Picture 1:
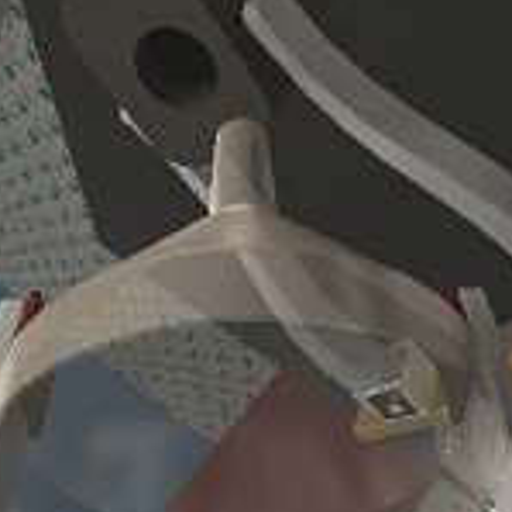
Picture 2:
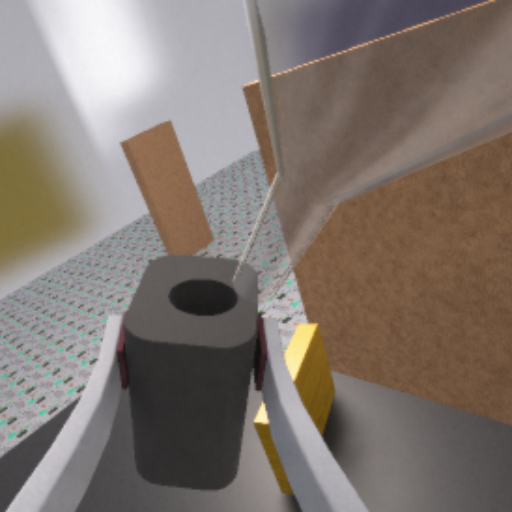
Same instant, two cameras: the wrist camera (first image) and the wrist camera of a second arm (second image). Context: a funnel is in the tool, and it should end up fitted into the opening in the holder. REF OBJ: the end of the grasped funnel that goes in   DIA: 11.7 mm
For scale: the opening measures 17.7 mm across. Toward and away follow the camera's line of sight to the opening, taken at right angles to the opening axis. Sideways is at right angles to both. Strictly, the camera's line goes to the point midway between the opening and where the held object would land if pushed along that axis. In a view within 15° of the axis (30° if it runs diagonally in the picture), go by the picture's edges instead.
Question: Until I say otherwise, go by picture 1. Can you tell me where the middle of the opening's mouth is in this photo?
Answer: (176, 69)
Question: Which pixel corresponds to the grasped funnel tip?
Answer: (241, 140)
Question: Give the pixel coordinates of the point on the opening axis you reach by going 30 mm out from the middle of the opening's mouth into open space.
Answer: (109, 157)
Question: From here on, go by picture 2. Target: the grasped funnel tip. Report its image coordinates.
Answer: (253, 286)
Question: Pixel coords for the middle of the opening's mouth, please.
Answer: (203, 296)
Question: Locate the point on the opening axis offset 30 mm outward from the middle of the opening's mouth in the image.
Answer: (208, 176)
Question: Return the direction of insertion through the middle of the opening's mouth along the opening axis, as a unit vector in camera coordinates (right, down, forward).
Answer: [-0.04, 0.81, 0.59]
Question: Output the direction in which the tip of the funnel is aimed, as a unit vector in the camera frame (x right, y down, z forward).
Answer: [-0.28, 0.61, 0.74]
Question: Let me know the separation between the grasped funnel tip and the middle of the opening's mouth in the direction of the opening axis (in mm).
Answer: 12.2 mm
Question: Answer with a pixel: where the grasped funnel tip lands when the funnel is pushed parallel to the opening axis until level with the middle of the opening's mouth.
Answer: (248, 333)
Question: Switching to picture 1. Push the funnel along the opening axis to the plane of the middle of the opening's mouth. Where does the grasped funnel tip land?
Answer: (261, 106)
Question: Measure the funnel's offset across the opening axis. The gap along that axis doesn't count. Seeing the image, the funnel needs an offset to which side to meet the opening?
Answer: The left
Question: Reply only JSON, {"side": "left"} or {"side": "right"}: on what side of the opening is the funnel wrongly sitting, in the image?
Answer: {"side": "right"}
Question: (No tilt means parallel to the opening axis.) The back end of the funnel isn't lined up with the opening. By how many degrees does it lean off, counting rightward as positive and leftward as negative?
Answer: +17°
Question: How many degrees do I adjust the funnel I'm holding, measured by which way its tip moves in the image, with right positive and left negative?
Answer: 17°
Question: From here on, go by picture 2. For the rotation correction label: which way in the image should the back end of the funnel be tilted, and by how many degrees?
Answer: Left, 16°
